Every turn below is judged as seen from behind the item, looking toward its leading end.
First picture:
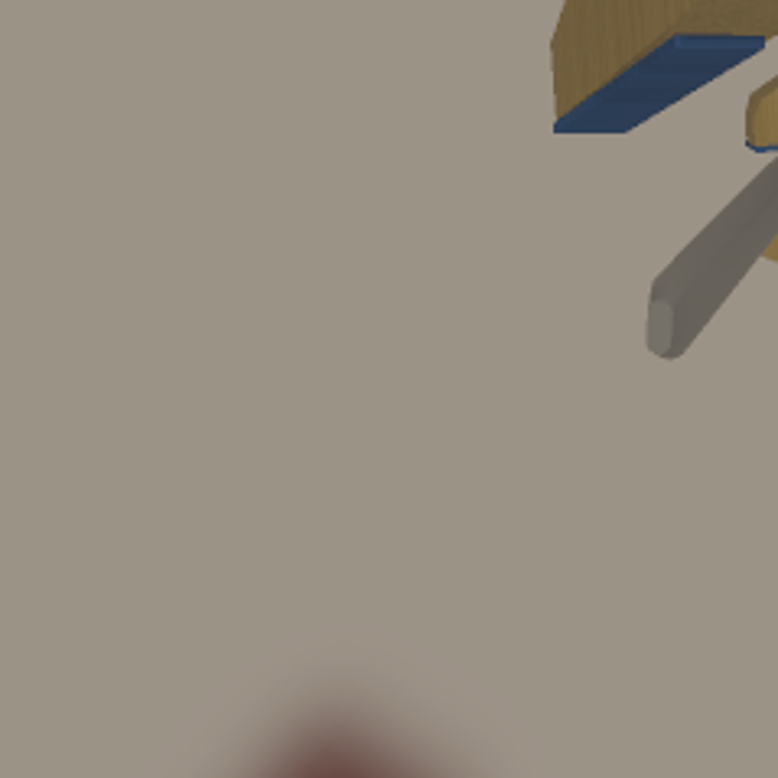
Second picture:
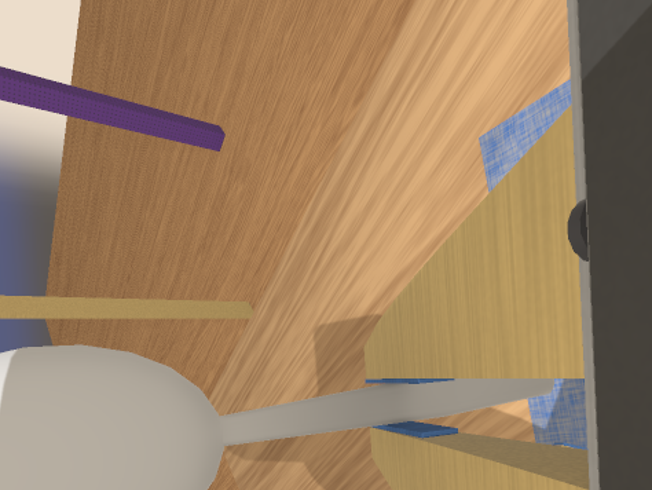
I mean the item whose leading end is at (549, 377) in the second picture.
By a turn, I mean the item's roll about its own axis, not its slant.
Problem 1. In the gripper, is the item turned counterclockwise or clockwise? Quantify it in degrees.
counterclockwise, 8 degrees

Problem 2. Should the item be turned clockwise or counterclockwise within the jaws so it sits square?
clockwise
